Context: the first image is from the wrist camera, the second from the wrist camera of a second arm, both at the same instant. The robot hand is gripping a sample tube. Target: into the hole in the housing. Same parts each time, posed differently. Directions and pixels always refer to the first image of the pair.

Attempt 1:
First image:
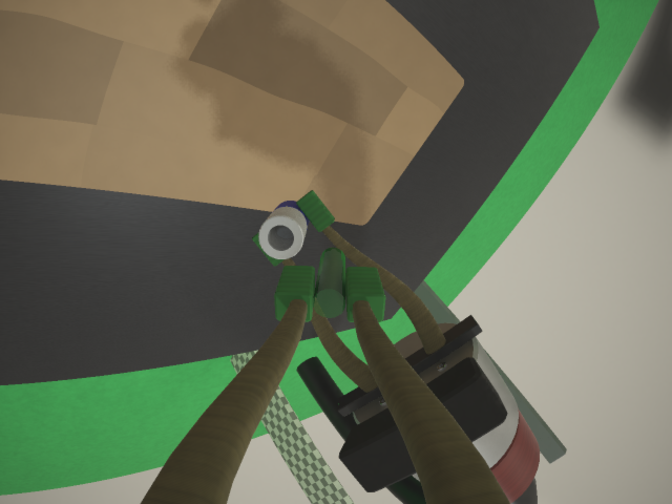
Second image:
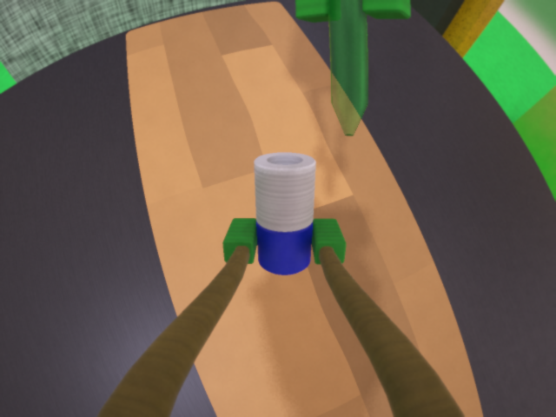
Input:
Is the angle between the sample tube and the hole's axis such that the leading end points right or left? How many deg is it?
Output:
Right, 1 degree
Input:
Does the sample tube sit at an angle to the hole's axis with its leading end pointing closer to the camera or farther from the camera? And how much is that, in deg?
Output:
Closer, 2 degrees
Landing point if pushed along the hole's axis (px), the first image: (333, 243)

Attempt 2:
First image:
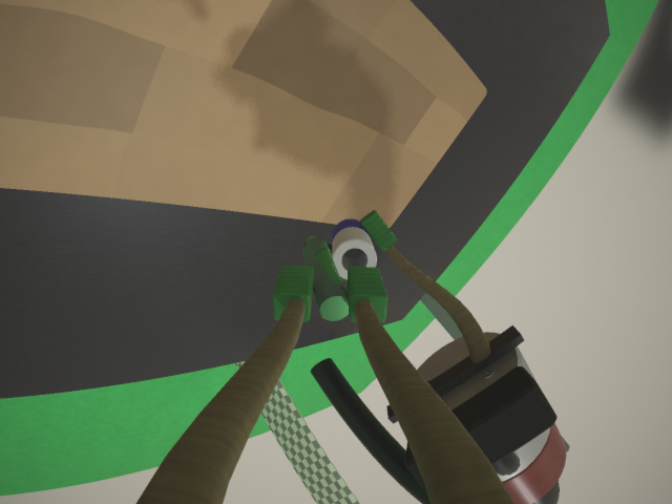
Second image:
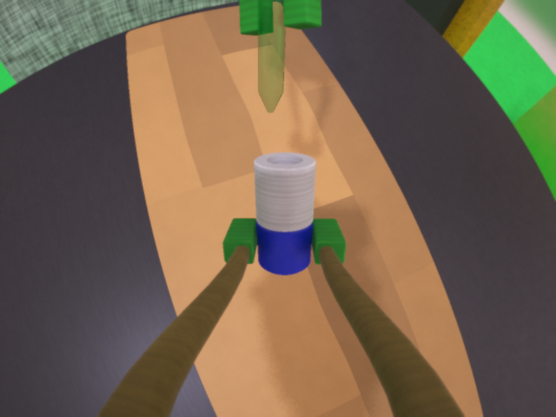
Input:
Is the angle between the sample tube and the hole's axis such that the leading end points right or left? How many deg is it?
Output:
Left, 11 degrees
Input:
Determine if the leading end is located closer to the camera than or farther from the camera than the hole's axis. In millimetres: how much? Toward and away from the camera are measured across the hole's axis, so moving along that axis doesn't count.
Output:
Closer, 13 mm
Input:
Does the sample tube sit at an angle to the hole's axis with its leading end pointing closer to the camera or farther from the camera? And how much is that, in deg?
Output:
Closer, 12 degrees
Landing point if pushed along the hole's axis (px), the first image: (313, 229)
